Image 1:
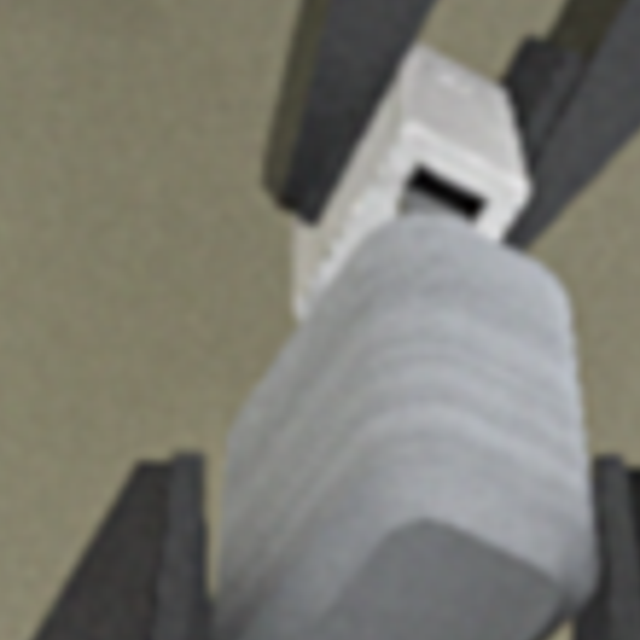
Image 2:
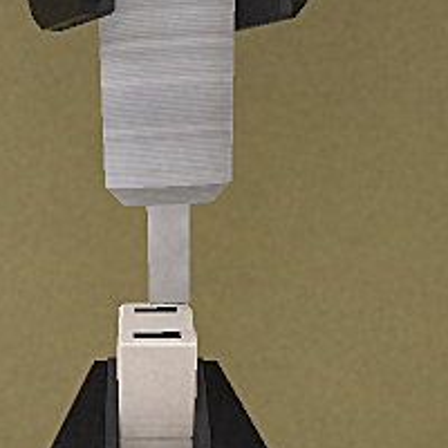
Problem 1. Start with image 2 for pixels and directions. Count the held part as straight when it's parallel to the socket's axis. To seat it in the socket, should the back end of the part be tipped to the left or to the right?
right
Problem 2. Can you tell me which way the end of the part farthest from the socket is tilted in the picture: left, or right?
Left
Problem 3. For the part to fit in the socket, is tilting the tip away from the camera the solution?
Yes
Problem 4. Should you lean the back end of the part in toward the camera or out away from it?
toward
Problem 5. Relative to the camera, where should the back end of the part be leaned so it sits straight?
Toward the camera
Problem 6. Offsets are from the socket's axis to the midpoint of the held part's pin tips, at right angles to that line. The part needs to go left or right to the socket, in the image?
Left
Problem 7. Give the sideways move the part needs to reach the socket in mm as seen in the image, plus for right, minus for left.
-2 mm
